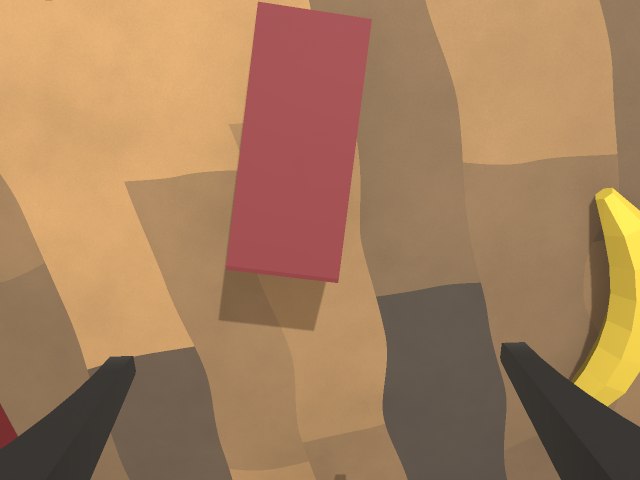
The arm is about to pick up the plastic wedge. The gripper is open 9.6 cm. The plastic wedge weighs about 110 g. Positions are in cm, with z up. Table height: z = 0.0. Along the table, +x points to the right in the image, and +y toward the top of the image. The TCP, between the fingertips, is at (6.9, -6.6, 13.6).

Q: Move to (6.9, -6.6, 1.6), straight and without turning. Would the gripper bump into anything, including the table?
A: No

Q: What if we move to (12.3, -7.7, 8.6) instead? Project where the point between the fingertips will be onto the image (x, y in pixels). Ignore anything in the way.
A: (464, 303)

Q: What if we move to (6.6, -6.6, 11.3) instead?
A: (305, 314)

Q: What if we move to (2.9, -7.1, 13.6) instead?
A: (164, 375)

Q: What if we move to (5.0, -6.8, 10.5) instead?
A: (256, 308)

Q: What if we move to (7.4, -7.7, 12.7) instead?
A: (335, 370)

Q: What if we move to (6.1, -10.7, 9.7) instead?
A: (292, 395)

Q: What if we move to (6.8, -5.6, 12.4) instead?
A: (314, 302)

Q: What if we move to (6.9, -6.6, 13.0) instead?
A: (317, 343)
